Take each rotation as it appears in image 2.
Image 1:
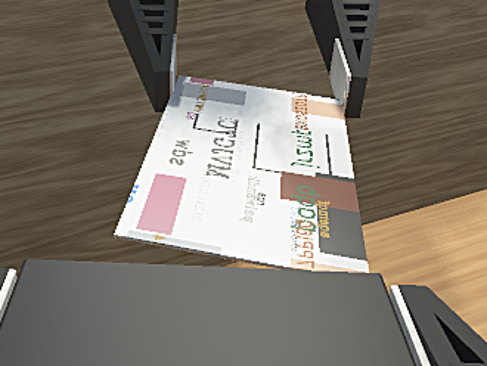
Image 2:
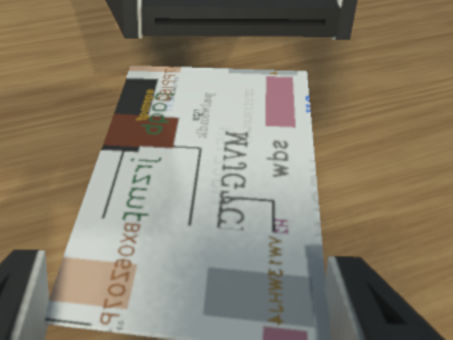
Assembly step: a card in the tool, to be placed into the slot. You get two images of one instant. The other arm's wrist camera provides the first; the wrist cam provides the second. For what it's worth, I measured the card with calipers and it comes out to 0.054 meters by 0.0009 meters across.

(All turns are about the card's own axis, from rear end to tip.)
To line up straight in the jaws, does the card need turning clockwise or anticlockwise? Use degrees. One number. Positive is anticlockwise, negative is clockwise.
-4
